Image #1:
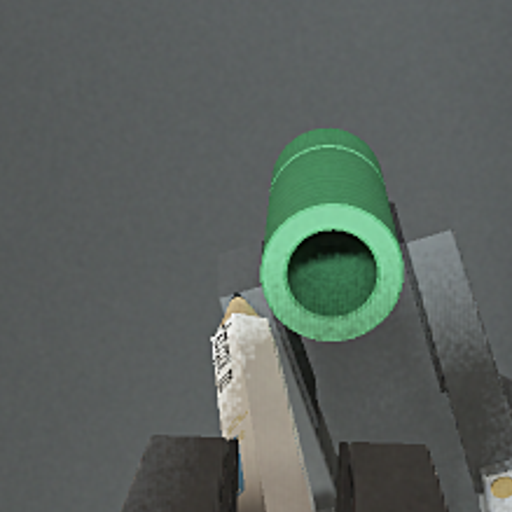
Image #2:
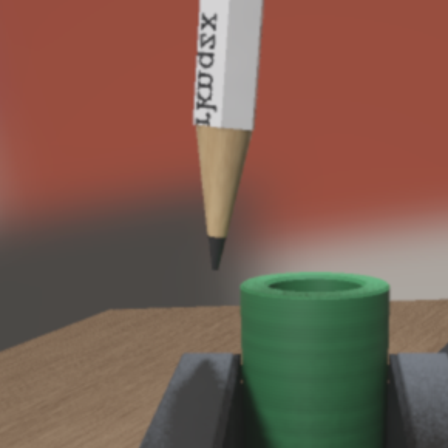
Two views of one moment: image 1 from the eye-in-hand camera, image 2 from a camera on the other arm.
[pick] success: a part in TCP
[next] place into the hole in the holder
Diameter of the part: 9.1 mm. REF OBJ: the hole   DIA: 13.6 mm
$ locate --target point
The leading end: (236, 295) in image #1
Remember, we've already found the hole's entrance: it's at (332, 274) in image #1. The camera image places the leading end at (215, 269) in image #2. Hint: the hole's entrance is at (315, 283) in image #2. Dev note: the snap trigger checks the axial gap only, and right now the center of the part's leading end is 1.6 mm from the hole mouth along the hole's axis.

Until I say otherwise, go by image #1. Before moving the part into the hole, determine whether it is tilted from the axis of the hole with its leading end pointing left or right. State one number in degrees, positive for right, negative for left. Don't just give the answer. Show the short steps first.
Leading end at (236, 295)
50 mm back along its center line: (261, 438)
If it were straight, that would be at (212, 436)
The difference has a component of 48.7 px right
At about 8.92 px/mm, that's 48.7 / 8.92 = 5.5 mm
Its rear end leans asin(5.5 / 50) = 6° that way, so its leading end points left
=> -6
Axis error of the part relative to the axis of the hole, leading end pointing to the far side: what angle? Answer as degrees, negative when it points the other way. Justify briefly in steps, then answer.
If it were straight, the part would be seen about 19° from end-on
It's seen about 19° from end-on
Its rear end leans 19 - 19 = 0°
=> 0
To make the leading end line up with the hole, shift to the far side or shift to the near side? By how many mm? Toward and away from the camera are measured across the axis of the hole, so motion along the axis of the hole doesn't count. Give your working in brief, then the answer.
Image #1: leading end at (236, 295), hole at (332, 274)
Image #2: leading end at (215, 269), hole at (315, 283)
Let g be the gap along the axis, d the offset away from image #1's camera, and s the offset to the right in image #1
s ≈ -14.1 mm
In image #1 it looks 2.1 mm out along the axis: 0.3 g + 0.95 d + 0.12 s = 2.1
In image #2 it looks 1.9 mm out along the axis: 0.99 g - 0.16 d - 0.06 s = 1.9
Solving: g = 1.6 mm, d = 3.5 mm
=> 3.5 mm to the near side
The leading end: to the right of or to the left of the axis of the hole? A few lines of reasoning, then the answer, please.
Leading end at (236, 295), hole at (332, 274)
Gap along the axis ≈ 1.6 mm
Pushed straight in, it lands at (237, 291)
Its miss has a component of 93.9 px left
Scale that way ≈ 6.68 px/mm
Offset = 93.9 / 6.68 = 14.1 mm
=> left
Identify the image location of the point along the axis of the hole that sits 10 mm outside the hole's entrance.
(333, 296)
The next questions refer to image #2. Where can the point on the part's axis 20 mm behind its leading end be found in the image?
(224, 125)
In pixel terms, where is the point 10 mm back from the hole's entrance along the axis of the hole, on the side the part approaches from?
(315, 211)
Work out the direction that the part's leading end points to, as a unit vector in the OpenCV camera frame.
[-0.10, 0.95, 0.29]
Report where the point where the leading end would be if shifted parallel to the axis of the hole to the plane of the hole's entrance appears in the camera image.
(215, 281)
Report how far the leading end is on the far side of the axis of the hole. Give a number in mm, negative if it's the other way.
2.6
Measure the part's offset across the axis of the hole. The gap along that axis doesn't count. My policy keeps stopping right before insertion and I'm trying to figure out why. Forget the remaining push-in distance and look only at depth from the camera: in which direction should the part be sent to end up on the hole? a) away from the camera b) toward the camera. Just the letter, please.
b
